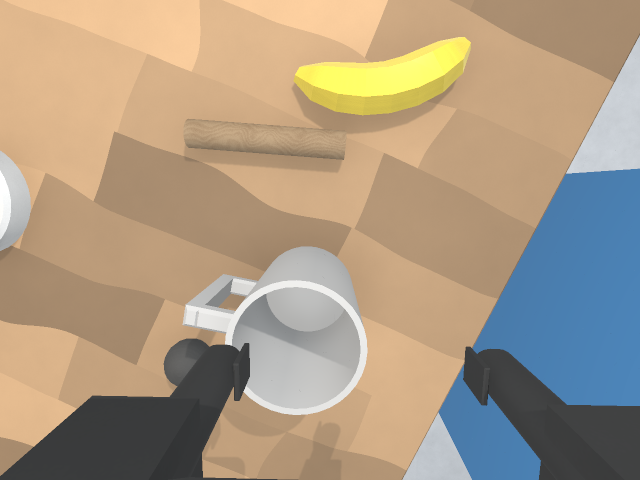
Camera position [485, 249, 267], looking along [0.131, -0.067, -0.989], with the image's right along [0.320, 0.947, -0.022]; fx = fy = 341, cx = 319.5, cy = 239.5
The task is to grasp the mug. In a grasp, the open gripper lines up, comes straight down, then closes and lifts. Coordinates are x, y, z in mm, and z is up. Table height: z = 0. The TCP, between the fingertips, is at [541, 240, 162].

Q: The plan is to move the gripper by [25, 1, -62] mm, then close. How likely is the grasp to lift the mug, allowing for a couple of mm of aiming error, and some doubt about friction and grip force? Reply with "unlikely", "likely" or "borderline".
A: borderline

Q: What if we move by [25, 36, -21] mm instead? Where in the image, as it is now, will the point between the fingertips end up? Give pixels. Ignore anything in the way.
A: [459, 364]

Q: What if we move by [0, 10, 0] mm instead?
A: [385, 352]
